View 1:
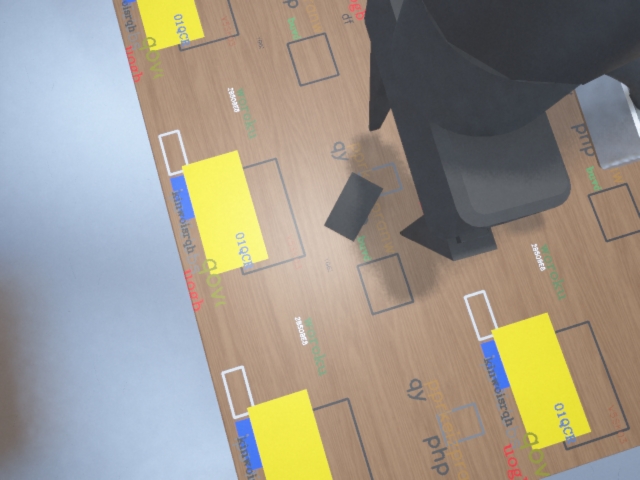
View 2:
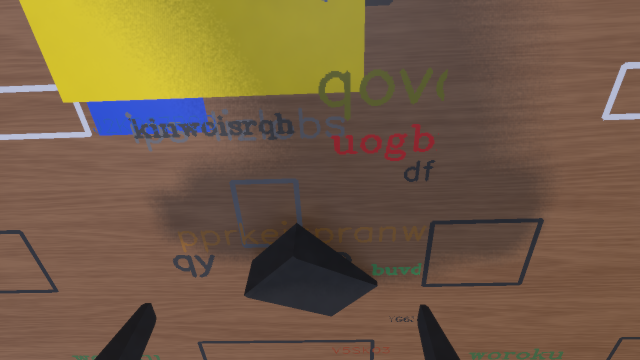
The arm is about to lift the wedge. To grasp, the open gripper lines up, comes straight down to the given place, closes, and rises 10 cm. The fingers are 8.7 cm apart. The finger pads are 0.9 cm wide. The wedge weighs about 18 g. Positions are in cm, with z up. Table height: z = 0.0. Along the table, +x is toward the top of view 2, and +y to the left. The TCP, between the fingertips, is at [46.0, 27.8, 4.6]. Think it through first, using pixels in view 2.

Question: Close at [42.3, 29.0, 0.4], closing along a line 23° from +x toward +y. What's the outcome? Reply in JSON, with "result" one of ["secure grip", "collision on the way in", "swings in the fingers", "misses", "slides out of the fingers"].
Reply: Open fingertips: [224, 221] and [309, 340]
Their height above the table: 0.4 cm
Way in: clear.
The fingers overlap it by 1.6 cm from their tips.
They meet a corner or a slope.
That's too steep for friction to hold.
Answer: {"result": "slides out of the fingers"}
